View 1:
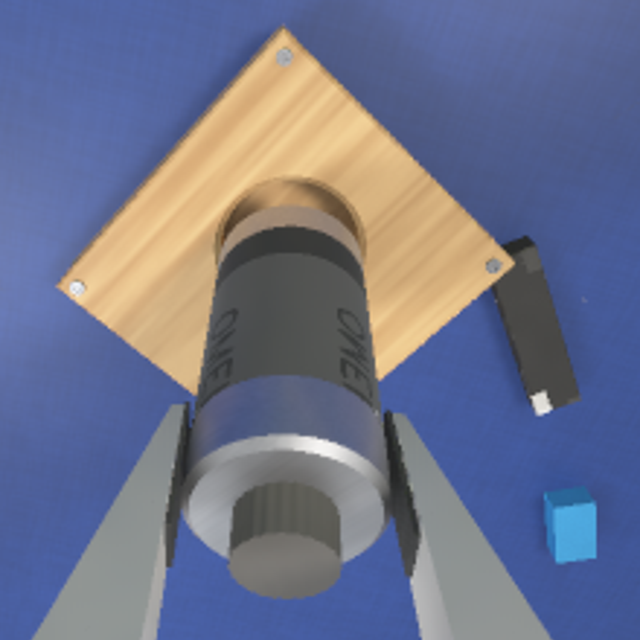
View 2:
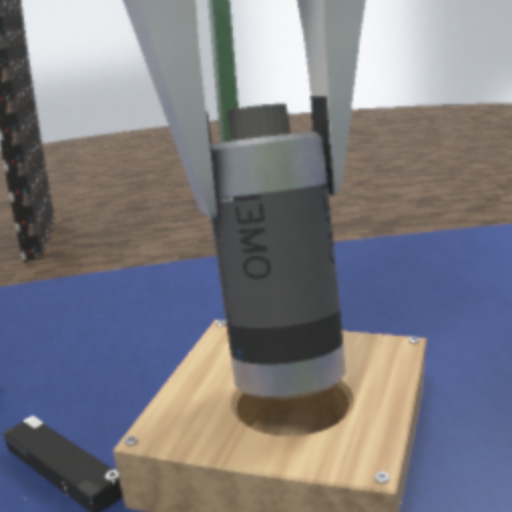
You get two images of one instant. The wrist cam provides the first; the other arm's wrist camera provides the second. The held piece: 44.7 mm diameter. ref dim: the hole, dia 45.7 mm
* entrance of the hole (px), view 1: (290, 251)
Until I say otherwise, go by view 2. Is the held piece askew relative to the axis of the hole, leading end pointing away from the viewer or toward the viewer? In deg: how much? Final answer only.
12° toward
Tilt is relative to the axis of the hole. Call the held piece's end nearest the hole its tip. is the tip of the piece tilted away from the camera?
no
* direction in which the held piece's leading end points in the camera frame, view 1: [0.05, -0.60, 0.80]
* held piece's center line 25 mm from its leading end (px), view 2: (283, 319)
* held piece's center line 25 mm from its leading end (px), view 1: (289, 312)
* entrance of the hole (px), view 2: (292, 399)
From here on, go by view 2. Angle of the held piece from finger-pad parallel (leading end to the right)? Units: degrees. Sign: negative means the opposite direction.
-2
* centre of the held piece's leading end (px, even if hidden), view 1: (290, 264)
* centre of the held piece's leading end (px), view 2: (290, 380)
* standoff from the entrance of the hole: 8.6 mm
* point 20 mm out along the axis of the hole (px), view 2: (290, 357)
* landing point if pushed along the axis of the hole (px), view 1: (289, 255)
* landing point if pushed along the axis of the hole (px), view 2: (291, 398)
